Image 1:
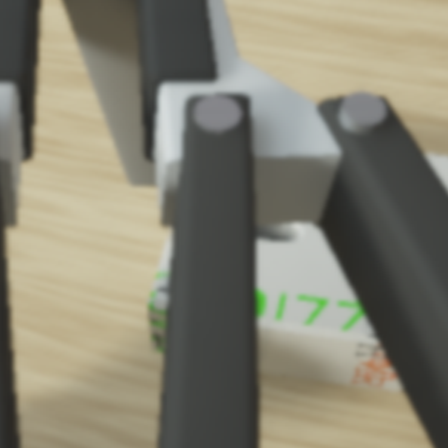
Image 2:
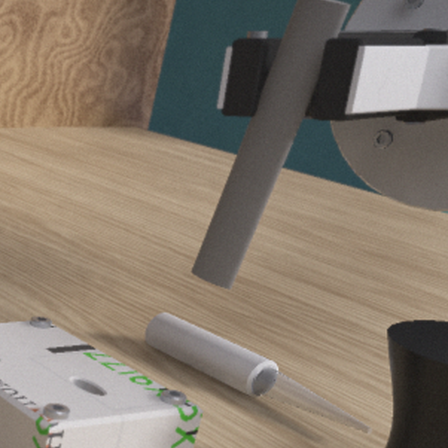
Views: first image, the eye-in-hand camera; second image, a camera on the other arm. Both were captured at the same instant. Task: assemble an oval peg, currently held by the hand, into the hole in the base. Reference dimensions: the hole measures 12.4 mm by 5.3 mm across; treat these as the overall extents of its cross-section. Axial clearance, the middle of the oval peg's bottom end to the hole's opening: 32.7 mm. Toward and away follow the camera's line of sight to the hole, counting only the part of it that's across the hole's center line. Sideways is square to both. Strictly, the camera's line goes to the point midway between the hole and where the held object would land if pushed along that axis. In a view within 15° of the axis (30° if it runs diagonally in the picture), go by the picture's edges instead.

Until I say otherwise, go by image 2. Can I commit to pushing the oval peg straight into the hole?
No. Tilt the oval peg's tail end 6.8° left and 5.1° away from the camera, pivoting on its tip. Twist it 17.6° clockwise, as seen from its tail end. Shift the oval peg 23 mm left and 2 mm away from the camera. Then slide it straight in.
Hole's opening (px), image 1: (270, 228)
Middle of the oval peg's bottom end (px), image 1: (159, 177)
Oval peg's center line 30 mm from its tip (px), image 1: (118, 51)
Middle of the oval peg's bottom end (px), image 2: (210, 280)
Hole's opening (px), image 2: (87, 385)
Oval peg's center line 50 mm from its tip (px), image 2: (299, 61)
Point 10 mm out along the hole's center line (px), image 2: (95, 349)
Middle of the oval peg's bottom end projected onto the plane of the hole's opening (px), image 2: (177, 405)
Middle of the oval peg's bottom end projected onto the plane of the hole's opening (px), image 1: (167, 277)
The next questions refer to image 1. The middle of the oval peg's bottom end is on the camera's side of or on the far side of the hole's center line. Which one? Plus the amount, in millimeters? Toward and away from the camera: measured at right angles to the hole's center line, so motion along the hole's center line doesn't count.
Camera's side, 11 mm
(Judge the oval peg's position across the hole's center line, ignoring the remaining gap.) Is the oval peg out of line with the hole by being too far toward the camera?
Yes
